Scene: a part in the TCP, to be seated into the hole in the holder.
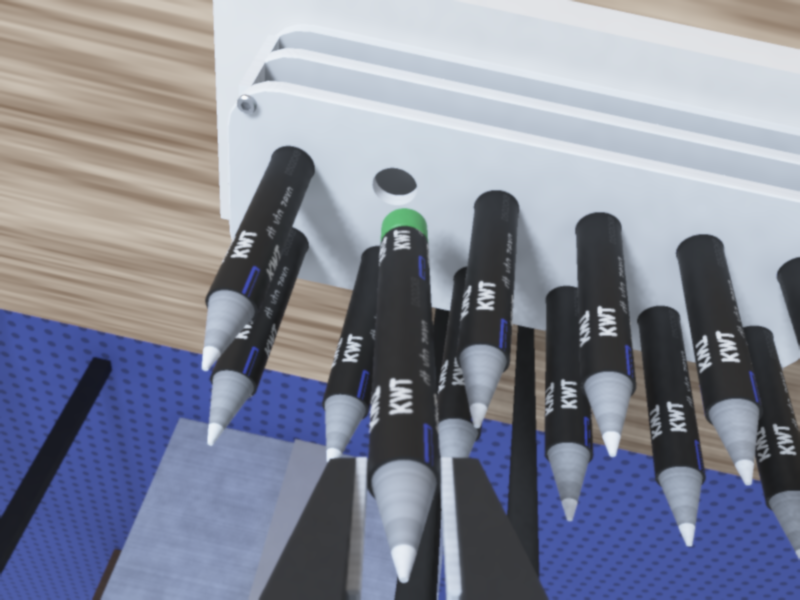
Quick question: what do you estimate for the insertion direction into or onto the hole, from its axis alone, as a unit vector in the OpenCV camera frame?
[0.15, -0.70, 0.70]
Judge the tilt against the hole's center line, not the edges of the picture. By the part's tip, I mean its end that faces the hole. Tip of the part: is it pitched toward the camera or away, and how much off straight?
Away, 13°
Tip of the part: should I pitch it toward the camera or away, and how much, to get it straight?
Toward, 13°
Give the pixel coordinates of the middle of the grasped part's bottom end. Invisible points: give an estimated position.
x=404, y=227
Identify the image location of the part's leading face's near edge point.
x=408, y=210
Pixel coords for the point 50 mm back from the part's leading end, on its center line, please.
x=404, y=345
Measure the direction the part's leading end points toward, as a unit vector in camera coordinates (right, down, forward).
[0.00, -0.54, 0.84]
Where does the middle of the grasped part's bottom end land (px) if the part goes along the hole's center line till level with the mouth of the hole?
x=412, y=191
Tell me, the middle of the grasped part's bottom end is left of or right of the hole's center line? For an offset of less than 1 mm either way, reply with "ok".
right
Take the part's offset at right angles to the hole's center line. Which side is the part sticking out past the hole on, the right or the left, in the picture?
right
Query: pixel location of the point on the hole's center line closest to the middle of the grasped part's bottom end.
x=385, y=222
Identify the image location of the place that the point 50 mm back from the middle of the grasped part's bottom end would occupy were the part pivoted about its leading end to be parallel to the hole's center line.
x=369, y=380
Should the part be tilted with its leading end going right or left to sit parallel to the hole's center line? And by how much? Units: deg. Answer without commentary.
right, 6°
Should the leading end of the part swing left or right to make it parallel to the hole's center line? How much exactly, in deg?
right, 6°
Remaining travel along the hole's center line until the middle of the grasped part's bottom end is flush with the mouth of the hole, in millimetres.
15.1 mm
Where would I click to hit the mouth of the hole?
x=394, y=186
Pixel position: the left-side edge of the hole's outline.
x=372, y=181
